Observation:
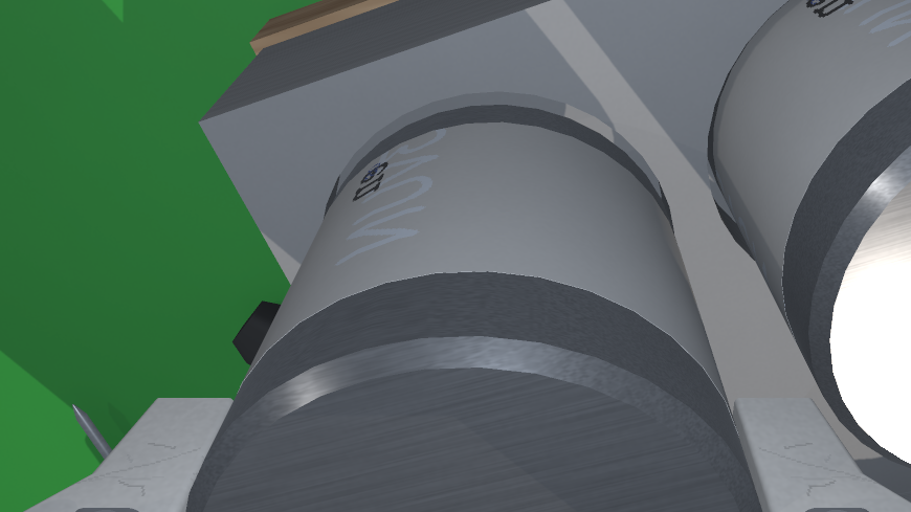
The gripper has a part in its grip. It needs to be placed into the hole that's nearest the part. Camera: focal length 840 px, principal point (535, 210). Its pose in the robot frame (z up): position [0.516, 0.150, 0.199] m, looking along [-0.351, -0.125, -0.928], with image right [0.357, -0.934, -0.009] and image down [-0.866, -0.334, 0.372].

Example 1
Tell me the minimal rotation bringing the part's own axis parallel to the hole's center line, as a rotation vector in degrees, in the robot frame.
[2, -1, 0]
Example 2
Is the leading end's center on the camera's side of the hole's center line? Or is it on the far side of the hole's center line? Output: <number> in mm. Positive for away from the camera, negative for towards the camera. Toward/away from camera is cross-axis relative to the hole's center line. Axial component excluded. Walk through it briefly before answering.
Leading end at (499, 267), hole at (499, 259)
Gap along the axis ≈ 8.4 mm
Pushed straight in, it lands at (500, 243)
Its miss has a component of 15.8 px towards the camera
Scale that way ≈ 4.6 px/mm
Offset = 15.8 / 4.6 = 3.4 mm
Final answer: -3.4
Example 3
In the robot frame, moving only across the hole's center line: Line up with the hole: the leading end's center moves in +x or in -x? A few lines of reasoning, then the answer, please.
Move right ≈ -0.2 mm, along [0.32, -0.95, -0.04]
Move away from the camera ≈ 3.4 mm, along [-0.94, -0.32, -0.10]
x: -0.2 × 0.32 + 3.4 × -0.94 = -3.3 mm
Final answer: -x
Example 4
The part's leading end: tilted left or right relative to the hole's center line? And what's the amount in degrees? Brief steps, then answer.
Leading end at (499, 267)
50 mm back along its center line: (484, 469)
If it were straight, that would be at (495, 477)
The difference has a component of 11.1 px left
At about 8.03 px/mm, that's 11.1 / 8.03 = 1.4 mm
Its back end leans asin(1.4 / 50) = 2° that way, so its leading end points right
Final answer: 2 deg right
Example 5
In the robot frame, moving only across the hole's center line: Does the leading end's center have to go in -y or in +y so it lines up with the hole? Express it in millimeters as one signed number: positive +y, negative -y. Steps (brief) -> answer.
Move right ≈ -0.2 mm, along [0.32, -0.95, -0.04]
Move away from the camera ≈ 3.4 mm, along [-0.94, -0.32, -0.10]
y: -0.2 × -0.95 + 3.4 × -0.32 = -0.9 mm
Final answer: -0.9
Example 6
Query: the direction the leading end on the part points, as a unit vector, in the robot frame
[0.07, 0.04, -1.00]
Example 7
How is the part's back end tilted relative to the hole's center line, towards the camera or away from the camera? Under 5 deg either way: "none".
none
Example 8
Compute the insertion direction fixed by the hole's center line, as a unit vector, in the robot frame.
[0.08, 0.07, -0.99]
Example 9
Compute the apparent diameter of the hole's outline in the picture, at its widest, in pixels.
353
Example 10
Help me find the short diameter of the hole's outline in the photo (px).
303
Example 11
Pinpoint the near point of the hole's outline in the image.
(502, 92)
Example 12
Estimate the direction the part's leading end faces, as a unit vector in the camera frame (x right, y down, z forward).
[0.00, -0.44, 0.90]
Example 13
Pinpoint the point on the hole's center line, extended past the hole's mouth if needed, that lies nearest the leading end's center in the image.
(498, 283)
